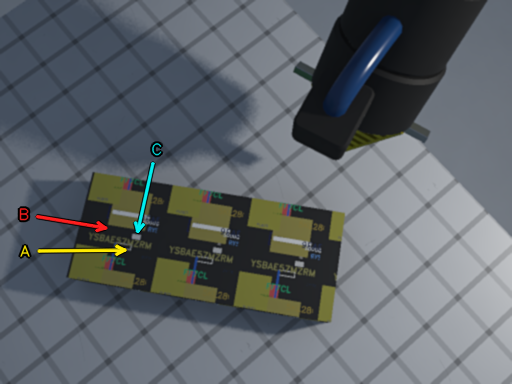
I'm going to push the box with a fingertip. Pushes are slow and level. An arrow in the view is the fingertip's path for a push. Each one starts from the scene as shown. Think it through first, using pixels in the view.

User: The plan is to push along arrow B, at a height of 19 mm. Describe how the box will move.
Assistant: Center of mass: [209, 247]
Path: [37, 216] to [105, 227]
Looking along the push, its line passes 1 mm left of the center of mass.
That leaves almost no lever to turn it.
Answer: It slides along with almost no turn.

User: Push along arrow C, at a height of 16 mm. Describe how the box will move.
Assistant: Center of mass: [209, 247]
Path: [152, 163] to [137, 231]
Looking along the push, its line passes 59 mm right of the center of mass.
Pushing on the right turns it counterclockwise.
Answer: It slides, and turns counterclockwise by about 20° (seen from above).
